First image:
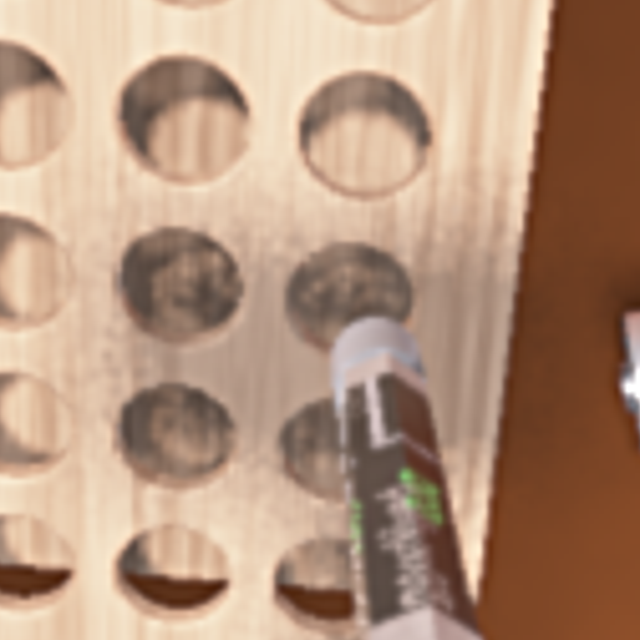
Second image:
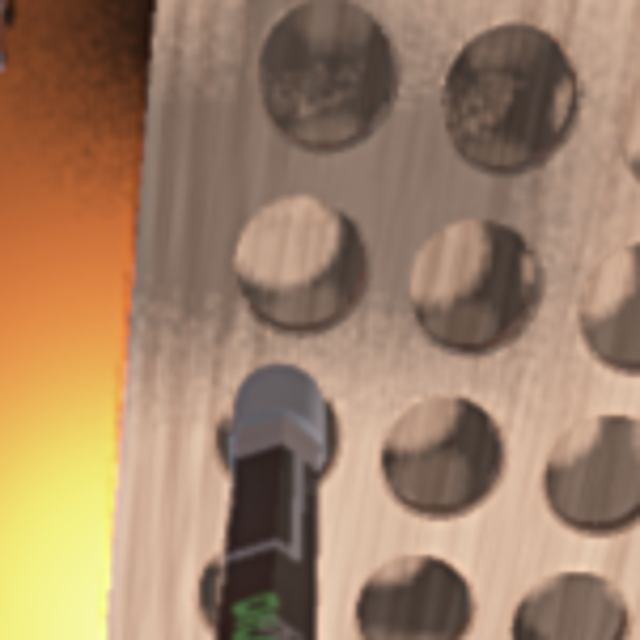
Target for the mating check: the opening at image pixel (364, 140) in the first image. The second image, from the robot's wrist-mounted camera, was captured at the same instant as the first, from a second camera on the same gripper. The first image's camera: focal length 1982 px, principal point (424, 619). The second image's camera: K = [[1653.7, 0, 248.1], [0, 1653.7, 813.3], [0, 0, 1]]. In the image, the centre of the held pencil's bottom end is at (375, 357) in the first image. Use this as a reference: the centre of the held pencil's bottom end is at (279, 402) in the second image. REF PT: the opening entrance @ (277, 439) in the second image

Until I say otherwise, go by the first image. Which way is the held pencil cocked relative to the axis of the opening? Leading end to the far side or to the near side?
far side
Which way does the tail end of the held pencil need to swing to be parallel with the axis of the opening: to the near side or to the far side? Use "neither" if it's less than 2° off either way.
far side
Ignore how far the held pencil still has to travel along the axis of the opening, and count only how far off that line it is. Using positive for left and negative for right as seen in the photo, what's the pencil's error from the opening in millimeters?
-2.6 mm
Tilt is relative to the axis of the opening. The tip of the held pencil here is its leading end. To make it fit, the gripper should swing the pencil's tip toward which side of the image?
Right
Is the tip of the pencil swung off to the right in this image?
No.
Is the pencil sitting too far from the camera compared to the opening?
Yes
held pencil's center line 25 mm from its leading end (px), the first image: (387, 434)
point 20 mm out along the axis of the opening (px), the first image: (360, 203)
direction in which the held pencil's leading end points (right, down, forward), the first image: [-0.07, -0.43, 0.90]
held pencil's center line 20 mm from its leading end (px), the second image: (273, 490)
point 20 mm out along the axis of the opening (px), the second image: (285, 493)
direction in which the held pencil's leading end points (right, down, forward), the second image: [0.04, -0.62, 0.78]
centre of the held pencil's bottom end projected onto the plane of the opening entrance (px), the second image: (268, 329)
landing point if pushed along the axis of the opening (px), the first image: (380, 248)
